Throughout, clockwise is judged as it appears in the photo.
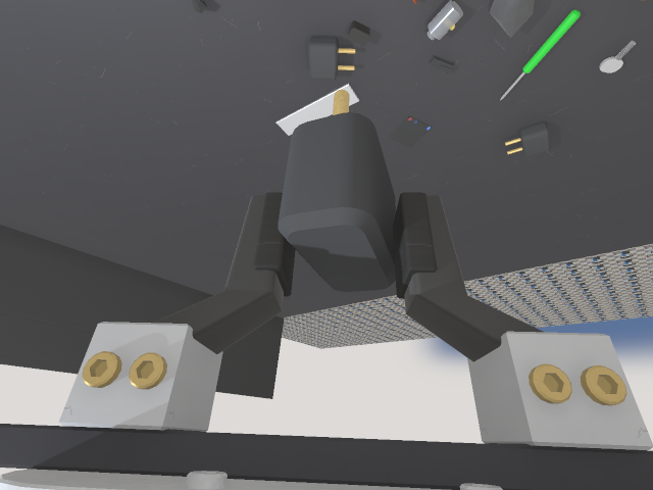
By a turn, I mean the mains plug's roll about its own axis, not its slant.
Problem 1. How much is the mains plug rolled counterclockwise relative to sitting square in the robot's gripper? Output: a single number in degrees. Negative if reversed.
17
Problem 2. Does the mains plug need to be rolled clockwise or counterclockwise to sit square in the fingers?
Clockwise
